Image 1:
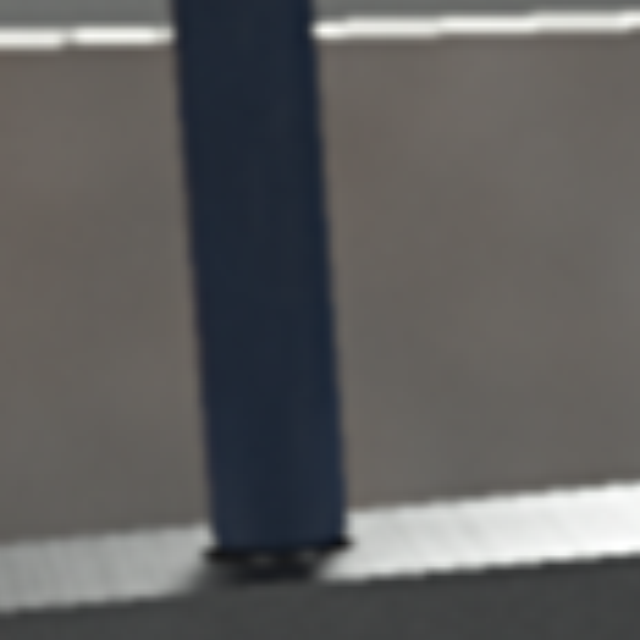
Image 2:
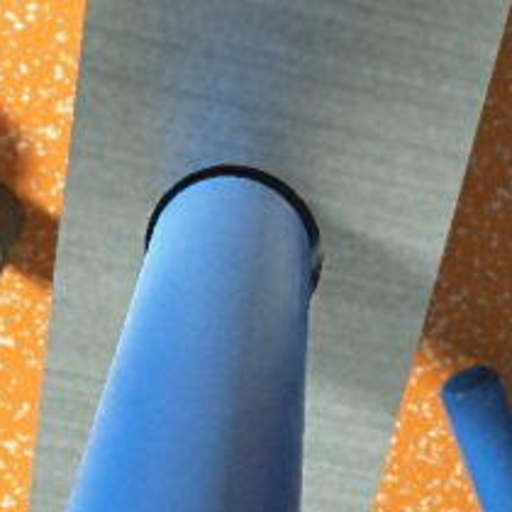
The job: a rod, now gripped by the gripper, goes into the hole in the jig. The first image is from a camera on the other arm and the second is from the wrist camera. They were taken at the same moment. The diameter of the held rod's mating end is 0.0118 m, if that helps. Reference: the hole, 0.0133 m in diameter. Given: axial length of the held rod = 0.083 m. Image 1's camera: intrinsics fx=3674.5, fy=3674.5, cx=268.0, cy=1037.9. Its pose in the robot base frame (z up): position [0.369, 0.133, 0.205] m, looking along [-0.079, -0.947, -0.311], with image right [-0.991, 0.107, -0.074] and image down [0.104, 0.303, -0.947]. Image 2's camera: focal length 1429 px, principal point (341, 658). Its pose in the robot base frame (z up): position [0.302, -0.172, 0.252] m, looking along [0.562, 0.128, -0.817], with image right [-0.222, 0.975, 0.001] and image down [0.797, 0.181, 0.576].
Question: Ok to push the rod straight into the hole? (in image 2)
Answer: Yes. It's lined up and straight, so guide it straight in.
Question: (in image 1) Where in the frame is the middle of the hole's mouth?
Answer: (278, 548)
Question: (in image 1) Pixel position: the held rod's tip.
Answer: (280, 545)
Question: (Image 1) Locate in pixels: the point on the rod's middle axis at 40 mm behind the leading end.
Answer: (245, 55)
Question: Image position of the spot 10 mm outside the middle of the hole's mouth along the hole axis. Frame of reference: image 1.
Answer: (269, 429)
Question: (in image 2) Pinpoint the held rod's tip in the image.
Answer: (232, 252)
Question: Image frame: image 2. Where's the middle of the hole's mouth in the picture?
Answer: (233, 254)
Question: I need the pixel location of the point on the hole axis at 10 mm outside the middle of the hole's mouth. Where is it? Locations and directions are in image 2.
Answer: (225, 304)
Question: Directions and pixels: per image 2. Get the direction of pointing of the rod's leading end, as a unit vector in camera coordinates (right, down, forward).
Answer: [0.00, -0.57, 0.82]
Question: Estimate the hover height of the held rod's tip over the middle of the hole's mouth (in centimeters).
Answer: 0.02 cm
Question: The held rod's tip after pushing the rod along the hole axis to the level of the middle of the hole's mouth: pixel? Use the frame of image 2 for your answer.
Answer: (232, 251)
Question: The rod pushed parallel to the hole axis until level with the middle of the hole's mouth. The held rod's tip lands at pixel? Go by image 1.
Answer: (280, 547)
